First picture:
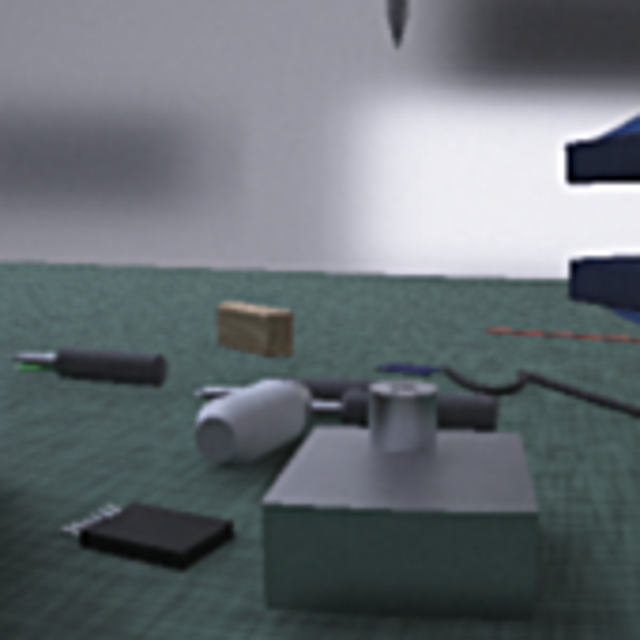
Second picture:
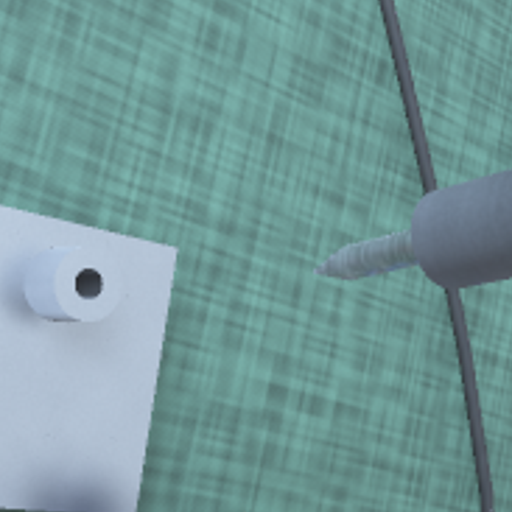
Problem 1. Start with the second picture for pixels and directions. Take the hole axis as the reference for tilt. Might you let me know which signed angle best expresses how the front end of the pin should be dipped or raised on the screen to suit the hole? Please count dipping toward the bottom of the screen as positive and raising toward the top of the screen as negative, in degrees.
-8°
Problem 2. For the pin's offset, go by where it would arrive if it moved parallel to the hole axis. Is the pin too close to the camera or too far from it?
Too close
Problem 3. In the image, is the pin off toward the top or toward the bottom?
Top
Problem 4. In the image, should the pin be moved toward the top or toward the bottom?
Bottom
